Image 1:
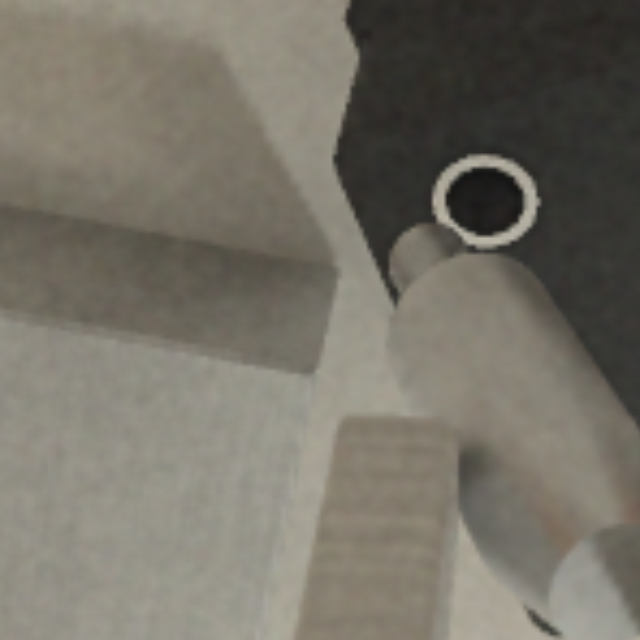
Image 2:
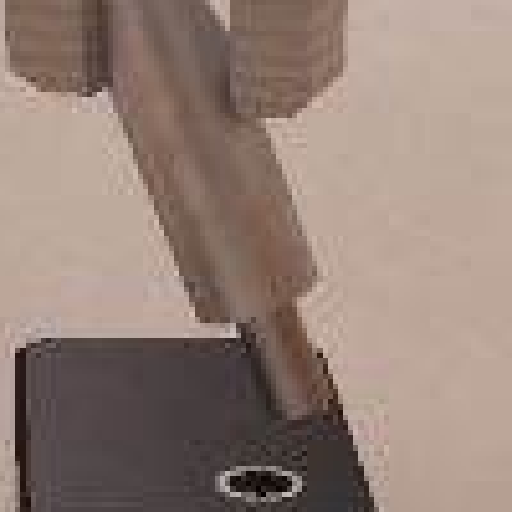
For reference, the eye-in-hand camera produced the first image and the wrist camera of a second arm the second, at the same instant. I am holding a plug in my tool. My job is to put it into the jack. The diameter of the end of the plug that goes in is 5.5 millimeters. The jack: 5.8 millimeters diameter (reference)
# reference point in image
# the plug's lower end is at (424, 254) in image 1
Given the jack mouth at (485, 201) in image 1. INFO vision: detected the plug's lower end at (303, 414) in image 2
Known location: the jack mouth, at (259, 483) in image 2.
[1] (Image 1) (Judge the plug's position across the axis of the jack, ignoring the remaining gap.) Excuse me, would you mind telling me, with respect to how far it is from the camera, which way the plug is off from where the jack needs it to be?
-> Too far from the camera
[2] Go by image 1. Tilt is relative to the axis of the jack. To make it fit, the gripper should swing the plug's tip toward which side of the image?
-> Right
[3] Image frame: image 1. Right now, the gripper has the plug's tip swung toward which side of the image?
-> Left
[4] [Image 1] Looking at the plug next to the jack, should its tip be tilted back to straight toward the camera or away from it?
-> Its tip should be tilted back toward the camera.
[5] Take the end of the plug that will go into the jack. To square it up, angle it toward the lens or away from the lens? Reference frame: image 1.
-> Toward the lens
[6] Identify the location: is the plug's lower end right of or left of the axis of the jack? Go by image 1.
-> Left
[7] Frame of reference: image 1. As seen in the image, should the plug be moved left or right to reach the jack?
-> Right
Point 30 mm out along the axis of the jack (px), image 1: (452, 481)
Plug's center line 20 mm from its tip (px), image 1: (510, 404)
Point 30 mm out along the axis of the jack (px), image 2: (264, 136)
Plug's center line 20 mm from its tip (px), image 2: (220, 194)
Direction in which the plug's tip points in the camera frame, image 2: [0.30, 0.82, 0.49]
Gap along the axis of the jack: 6.7 mm
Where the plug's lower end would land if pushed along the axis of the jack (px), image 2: (302, 488)
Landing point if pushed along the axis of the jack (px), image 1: (433, 201)
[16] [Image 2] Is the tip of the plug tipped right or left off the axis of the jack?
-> Right
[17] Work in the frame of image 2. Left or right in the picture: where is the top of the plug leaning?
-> Left
